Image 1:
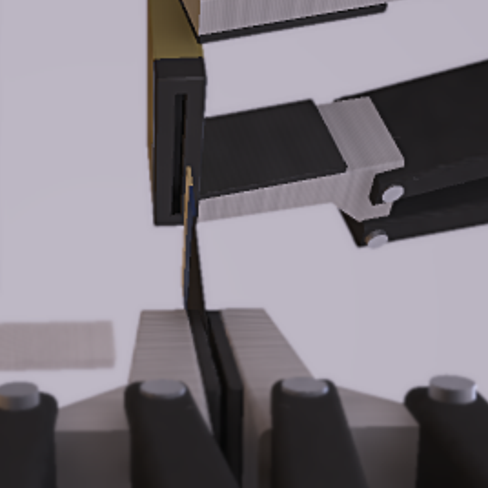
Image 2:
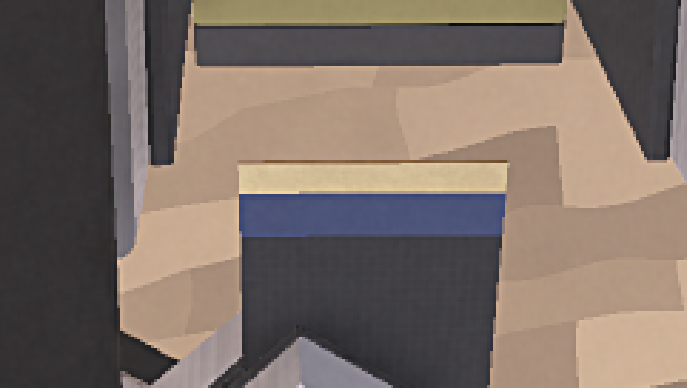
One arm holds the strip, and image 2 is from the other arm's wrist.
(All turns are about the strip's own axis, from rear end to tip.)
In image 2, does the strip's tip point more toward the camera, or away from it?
toward
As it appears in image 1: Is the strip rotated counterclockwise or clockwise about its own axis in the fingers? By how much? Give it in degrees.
0°
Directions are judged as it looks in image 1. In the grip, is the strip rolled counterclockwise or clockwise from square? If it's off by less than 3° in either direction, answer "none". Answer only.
none
